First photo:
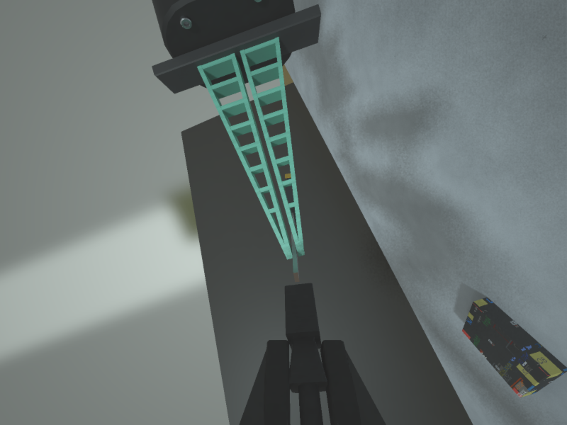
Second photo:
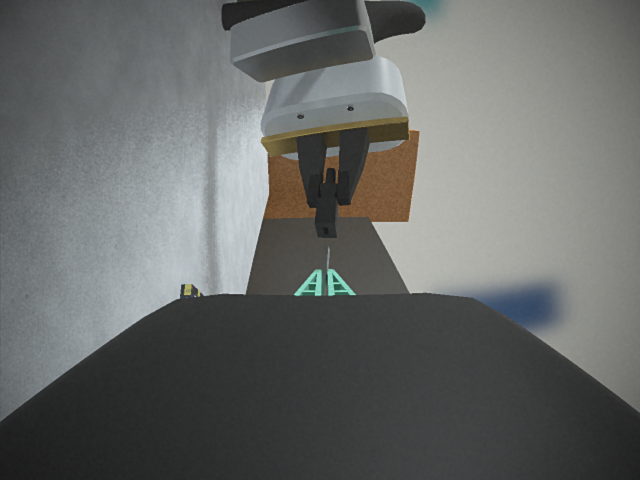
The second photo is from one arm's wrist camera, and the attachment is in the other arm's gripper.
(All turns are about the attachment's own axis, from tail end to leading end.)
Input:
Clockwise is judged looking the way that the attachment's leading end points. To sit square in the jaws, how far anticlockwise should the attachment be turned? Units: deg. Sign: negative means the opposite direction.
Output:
-9.4
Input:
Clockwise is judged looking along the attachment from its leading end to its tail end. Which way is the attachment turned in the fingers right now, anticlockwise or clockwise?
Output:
clockwise
